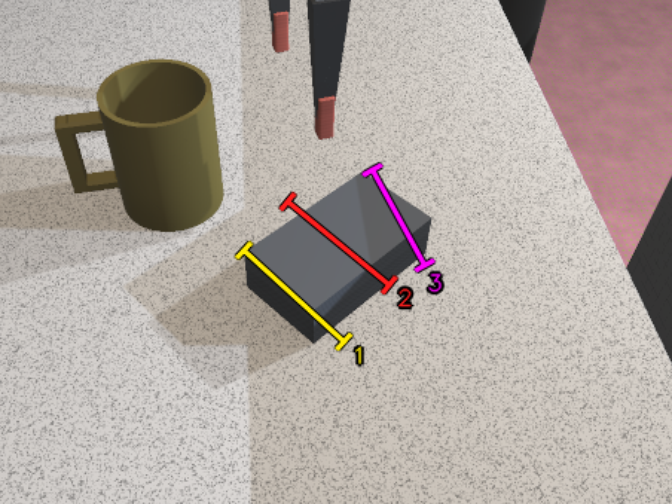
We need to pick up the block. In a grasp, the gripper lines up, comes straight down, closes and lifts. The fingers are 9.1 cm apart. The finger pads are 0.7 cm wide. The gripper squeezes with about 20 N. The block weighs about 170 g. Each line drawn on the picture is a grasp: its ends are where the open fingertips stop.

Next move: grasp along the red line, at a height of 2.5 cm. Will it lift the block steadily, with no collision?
Yes.
